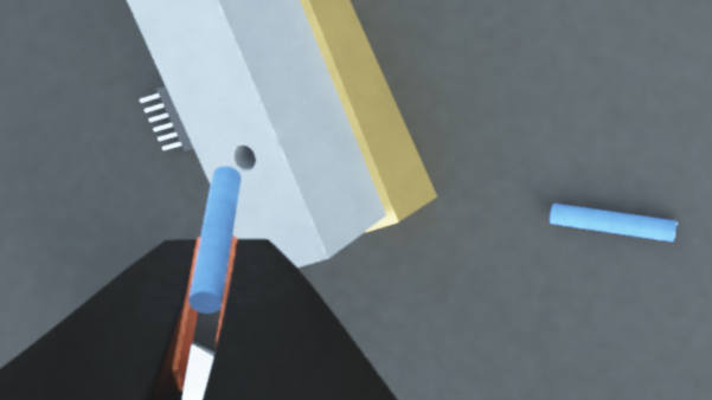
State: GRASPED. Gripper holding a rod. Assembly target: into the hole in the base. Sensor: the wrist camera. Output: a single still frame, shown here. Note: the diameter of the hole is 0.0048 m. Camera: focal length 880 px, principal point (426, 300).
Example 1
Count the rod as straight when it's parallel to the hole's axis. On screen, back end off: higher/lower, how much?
Lower, 32°
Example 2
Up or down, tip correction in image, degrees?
Down 32°
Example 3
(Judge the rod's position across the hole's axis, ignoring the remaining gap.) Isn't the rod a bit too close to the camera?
Yes
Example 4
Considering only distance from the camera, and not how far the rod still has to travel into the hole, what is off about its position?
It is too close to the camera
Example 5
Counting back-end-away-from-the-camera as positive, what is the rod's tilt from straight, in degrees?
-11 degrees
